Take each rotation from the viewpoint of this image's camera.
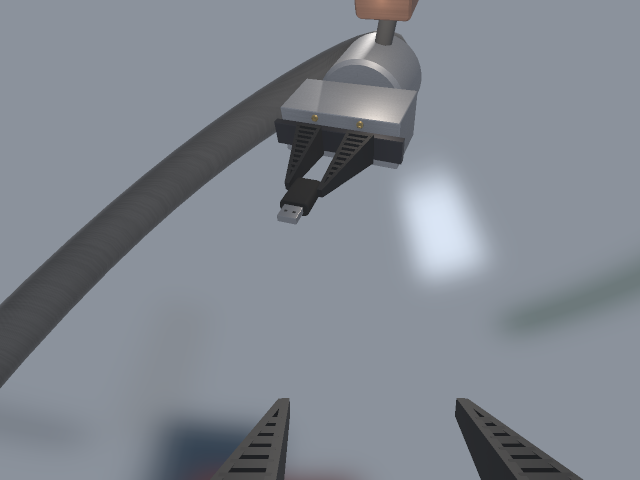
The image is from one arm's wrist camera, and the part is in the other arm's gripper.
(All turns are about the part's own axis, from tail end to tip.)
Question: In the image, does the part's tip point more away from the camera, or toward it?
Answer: Toward
